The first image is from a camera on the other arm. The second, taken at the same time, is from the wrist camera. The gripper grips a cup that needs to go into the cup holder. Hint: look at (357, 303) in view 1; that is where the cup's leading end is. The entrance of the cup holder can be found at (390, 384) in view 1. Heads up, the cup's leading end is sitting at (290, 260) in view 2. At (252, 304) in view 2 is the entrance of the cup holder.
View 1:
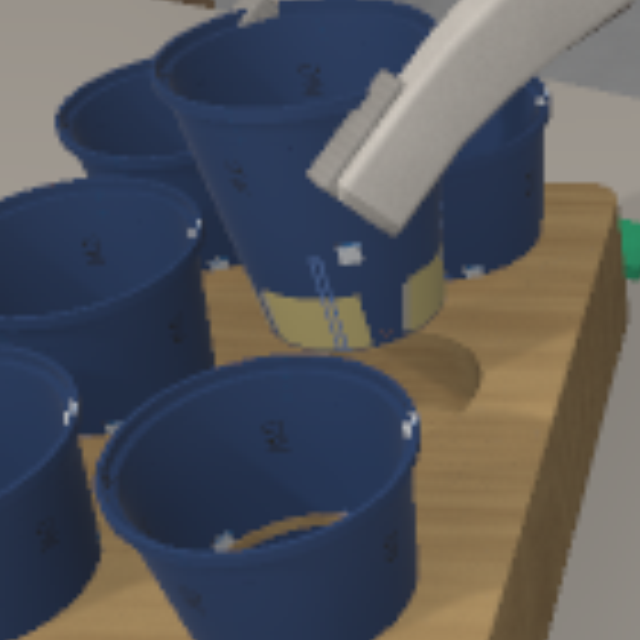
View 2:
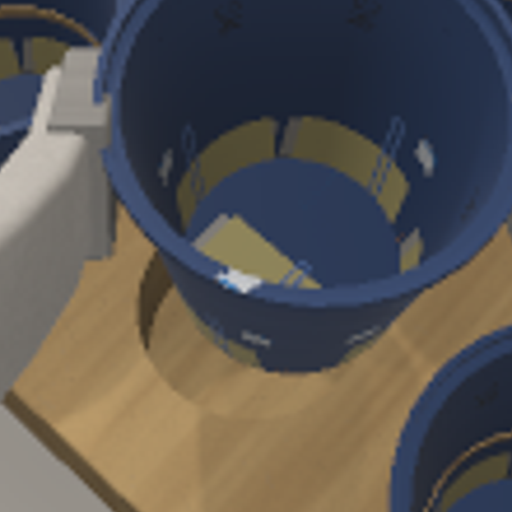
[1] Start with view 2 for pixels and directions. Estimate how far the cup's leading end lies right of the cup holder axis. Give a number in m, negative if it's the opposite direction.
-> +0.0054
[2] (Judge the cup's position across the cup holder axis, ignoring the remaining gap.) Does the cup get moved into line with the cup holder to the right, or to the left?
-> left
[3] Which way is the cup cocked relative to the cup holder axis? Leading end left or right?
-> left
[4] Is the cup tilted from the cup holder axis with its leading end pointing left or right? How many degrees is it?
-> left, 3°
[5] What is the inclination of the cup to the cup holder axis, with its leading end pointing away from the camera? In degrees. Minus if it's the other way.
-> +1
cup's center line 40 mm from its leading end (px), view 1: (308, 92)
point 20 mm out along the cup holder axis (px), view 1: (369, 293)
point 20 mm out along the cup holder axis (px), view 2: (249, 250)
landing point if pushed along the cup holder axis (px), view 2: (290, 300)
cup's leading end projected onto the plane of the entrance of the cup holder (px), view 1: (373, 371)
